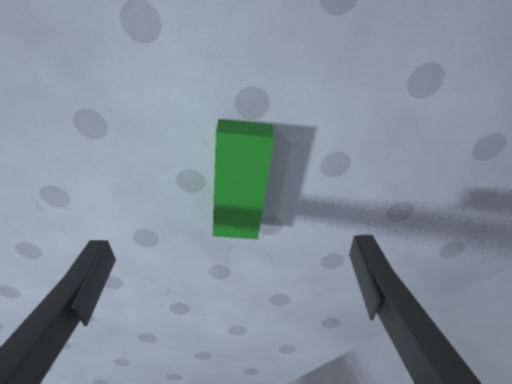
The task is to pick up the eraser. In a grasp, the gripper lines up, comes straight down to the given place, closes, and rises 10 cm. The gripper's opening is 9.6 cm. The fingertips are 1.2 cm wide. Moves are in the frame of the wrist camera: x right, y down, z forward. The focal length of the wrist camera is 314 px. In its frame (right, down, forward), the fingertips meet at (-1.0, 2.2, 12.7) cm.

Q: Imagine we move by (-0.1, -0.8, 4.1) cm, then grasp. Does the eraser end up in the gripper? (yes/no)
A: yes

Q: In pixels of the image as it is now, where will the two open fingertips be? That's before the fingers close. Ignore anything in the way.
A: (145, 220) and (325, 217)
